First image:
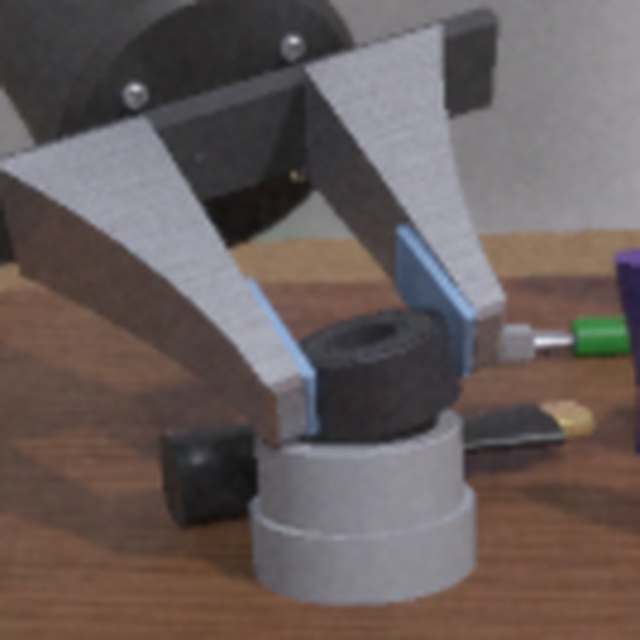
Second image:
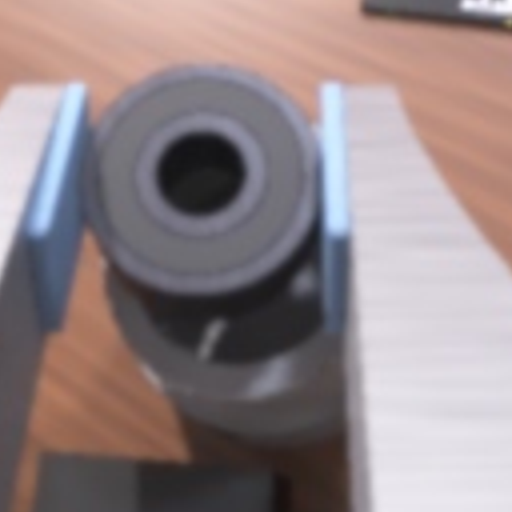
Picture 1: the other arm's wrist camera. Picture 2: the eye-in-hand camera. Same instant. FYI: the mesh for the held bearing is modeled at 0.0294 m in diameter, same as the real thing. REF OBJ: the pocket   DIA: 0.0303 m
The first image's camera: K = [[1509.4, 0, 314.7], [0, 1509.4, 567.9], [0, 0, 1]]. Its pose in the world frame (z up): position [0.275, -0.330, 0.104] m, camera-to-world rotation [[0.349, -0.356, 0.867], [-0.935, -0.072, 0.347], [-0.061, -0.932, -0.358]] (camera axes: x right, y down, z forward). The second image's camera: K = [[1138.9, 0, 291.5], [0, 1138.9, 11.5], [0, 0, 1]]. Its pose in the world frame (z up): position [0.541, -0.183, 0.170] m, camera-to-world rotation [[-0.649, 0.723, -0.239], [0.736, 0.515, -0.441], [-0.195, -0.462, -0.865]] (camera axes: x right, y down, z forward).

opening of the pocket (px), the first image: [357, 424]
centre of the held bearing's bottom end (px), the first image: [383, 406]
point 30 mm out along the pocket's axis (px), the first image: [349, 262]
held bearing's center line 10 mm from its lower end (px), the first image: [371, 356]
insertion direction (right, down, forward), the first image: [0.06, 0.93, 0.36]
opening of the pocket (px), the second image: [242, 246]
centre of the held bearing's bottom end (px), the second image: [208, 209]
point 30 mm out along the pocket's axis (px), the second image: [177, 168]
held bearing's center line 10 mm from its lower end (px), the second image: [203, 183]
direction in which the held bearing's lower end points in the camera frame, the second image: [0.00, 0.46, 0.89]
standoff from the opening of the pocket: 3.7 mm
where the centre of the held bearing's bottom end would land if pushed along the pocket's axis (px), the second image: [215, 217]
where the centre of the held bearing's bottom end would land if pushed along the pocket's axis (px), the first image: [384, 426]
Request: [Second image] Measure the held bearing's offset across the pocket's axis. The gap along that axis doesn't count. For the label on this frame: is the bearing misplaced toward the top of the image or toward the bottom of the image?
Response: Top
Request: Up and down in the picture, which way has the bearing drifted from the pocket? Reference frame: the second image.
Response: Up
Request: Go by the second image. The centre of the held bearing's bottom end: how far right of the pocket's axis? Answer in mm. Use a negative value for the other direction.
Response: -3.7
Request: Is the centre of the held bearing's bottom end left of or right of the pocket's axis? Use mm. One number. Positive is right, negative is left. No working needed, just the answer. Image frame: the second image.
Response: -3.7
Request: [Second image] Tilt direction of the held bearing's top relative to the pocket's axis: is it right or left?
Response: right
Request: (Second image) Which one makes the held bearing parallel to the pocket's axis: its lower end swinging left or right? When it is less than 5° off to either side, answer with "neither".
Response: right
